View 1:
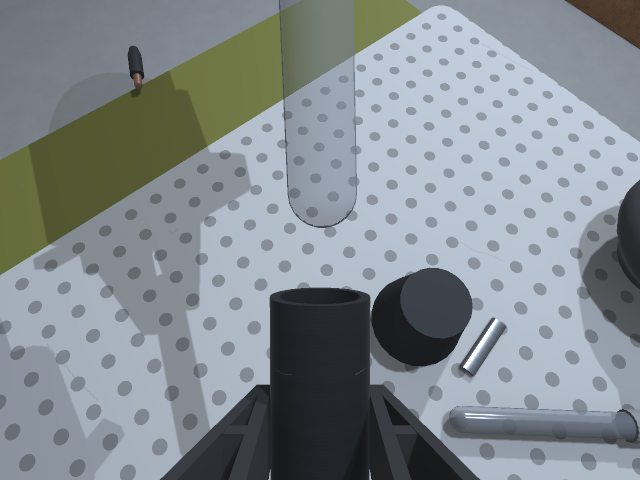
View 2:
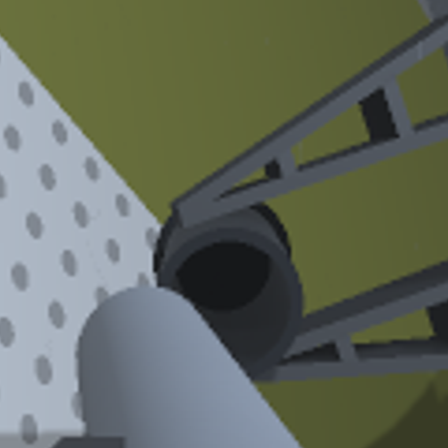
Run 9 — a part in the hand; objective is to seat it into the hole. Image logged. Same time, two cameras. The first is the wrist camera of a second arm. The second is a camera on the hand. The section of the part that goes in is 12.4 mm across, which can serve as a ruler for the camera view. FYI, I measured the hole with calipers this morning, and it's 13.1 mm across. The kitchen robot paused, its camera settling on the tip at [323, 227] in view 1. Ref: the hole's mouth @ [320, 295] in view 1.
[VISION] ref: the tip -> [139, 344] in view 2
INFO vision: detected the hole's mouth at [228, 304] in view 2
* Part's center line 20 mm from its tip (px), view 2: [154, 381]
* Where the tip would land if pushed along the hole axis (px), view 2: [143, 327]
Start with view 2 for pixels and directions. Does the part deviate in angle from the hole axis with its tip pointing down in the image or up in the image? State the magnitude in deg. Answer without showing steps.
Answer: 0°
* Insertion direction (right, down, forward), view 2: [-0.09, 0.15, 0.98]
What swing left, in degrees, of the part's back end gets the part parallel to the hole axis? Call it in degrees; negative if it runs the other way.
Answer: 6
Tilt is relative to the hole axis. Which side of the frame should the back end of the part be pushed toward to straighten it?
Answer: Left
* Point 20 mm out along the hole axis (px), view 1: [320, 168]
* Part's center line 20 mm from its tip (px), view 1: [319, 112]
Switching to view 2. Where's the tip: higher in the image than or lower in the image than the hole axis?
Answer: Lower
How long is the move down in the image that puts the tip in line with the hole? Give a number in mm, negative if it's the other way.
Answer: -2.3
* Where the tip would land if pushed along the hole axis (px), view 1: [323, 286]
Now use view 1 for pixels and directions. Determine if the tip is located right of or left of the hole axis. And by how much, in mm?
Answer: 0.6 mm right
